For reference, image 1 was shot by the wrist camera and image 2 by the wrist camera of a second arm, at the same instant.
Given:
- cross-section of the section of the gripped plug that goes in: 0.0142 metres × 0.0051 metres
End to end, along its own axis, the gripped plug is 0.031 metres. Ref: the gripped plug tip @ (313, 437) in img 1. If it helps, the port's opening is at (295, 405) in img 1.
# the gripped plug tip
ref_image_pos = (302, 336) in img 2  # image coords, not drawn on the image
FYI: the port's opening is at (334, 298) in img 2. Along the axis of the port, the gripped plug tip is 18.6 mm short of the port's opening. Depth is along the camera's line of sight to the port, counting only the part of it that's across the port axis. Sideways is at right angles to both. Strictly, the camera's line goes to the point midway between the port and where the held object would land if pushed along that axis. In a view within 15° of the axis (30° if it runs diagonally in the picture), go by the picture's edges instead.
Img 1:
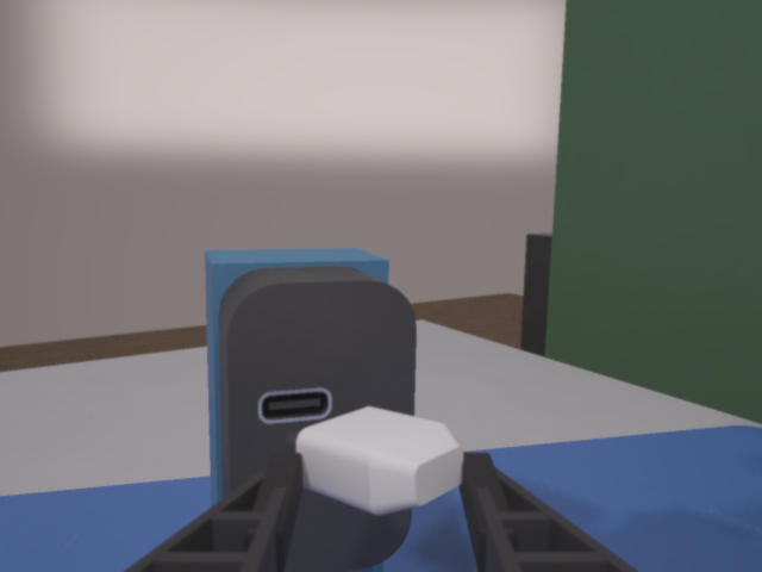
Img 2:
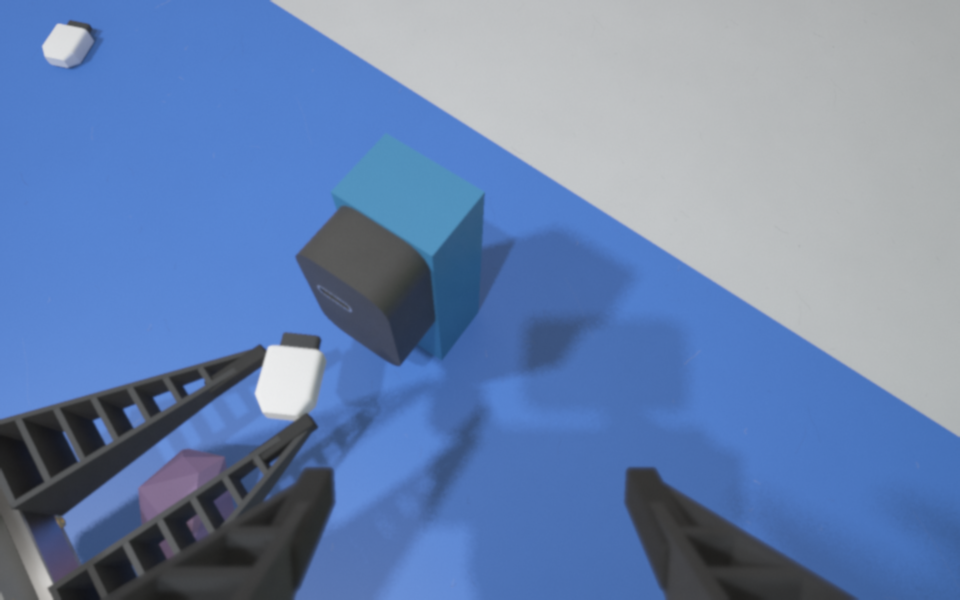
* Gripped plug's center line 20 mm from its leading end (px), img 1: (389, 460)
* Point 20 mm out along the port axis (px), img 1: (314, 439)
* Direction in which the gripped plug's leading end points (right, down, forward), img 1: [-0.72, -0.03, 0.69]
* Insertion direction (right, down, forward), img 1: [-0.31, -0.16, 0.94]
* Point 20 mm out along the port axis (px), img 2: (299, 339)
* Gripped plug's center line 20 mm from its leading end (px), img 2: (289, 386)
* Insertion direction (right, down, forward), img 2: [0.57, -0.75, 0.35]
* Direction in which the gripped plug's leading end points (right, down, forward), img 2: [0.10, -0.87, 0.48]
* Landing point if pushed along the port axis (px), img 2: (334, 298)
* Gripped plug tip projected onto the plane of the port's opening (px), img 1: (295, 406)
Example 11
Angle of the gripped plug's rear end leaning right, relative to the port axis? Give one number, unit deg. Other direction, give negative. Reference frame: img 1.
27.7
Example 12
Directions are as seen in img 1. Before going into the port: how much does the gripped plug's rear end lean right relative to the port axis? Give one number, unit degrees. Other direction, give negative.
27.7
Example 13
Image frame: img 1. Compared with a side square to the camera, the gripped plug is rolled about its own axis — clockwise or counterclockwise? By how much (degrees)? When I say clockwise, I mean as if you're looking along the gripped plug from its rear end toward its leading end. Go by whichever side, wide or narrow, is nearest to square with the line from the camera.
27.6° counterclockwise
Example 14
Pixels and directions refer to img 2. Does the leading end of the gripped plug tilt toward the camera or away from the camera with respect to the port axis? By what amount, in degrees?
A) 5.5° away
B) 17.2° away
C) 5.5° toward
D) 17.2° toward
B
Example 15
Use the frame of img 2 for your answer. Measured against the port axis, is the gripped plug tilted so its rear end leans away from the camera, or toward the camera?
Toward
